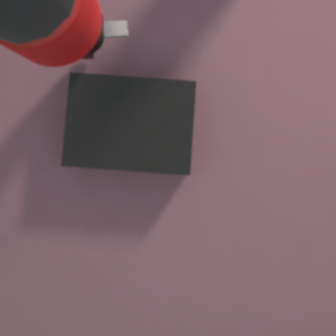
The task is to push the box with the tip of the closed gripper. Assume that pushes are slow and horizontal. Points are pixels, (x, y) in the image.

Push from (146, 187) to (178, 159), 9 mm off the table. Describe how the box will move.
It slides, and turns counterclockwise by about 15° (seen from above).
